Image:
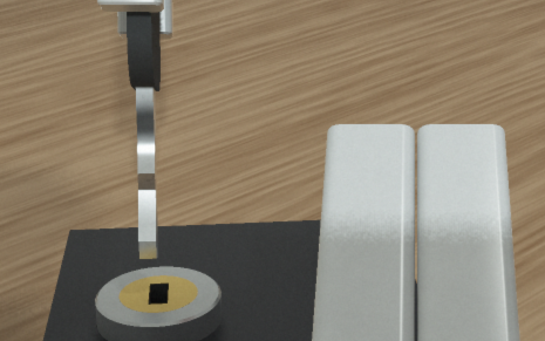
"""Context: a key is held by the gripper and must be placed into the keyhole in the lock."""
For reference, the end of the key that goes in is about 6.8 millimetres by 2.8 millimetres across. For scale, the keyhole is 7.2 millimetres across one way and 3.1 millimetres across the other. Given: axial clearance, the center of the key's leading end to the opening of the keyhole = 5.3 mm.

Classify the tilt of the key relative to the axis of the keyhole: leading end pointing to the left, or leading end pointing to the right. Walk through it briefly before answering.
Leading end at (148, 258)
30 mm back along its center line: (145, 78)
If it were straight, that would be at (138, 87)
The difference has a component of 7.6 px to the right
At about 6.35 px/mm, that's 7.6 / 6.35 = 1.2 mm
Its rear end leans asin(1.2 / 30) = 2° that way, so its leading end points to the left
Answer: Left

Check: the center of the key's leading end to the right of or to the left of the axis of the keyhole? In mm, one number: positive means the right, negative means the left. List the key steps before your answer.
Leading end at (148, 258), keyhole at (158, 293)
Gap along the axis ≈ 5.3 mm
Pushed straight in, it lands at (150, 286)
Its miss has a component of 7.9 px to the left
Scale that way ≈ 6.13 px/mm
Offset = 7.9 / 6.13 = 1.3 mm
Answer: -1.3

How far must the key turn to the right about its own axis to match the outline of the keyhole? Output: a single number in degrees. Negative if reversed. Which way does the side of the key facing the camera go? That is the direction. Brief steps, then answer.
Across its leading end, its midline runs from (140, 258) to (157, 258)
Matched to the keyhole, that would run from (140, 258) to (157, 258)
So it's rolled about 0°
Answer: 0

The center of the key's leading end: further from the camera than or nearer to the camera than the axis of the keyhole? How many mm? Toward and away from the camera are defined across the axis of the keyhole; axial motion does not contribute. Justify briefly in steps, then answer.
Leading end at (148, 258), keyhole at (158, 293)
Gap along the axis ≈ 5.3 mm
Pushed straight in, it lands at (150, 286)
Its miss has a component of 7.9 px further from the camera
Scale that way ≈ 2.81 px/mm
Offset = 7.9 / 2.81 = 2.8 mm
Answer: Further, 2.8 mm

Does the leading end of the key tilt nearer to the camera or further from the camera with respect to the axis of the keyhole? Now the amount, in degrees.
Nearer, 23 degrees

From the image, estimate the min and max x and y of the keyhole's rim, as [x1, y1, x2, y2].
[148, 283, 168, 304]

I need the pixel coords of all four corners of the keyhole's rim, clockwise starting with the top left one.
(149, 284), (168, 283), (167, 303), (148, 304)

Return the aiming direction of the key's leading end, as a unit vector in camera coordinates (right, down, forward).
[0.02, 1.00, 0.00]

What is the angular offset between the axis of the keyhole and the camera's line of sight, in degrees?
62 degrees

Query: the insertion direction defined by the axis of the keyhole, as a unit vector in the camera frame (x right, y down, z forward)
[-0.04, 0.92, 0.38]
